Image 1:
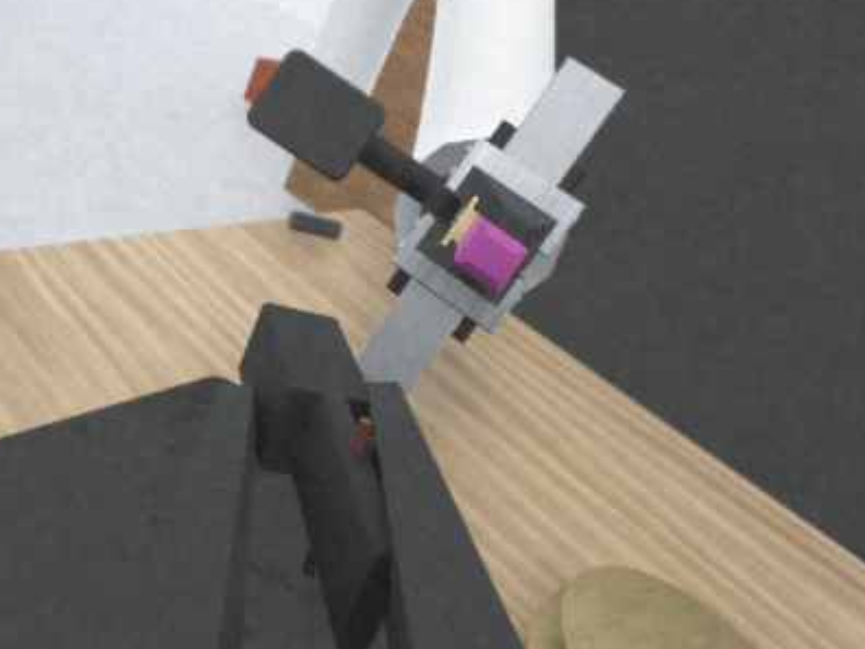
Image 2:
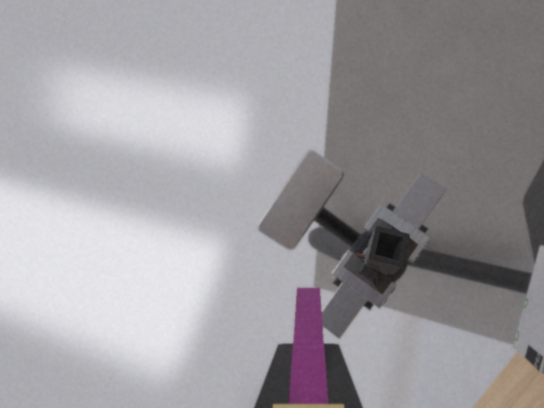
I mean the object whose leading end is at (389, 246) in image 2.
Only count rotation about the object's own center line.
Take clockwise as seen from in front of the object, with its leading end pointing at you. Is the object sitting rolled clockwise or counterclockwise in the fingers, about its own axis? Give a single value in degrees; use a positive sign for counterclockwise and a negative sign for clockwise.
+21.5
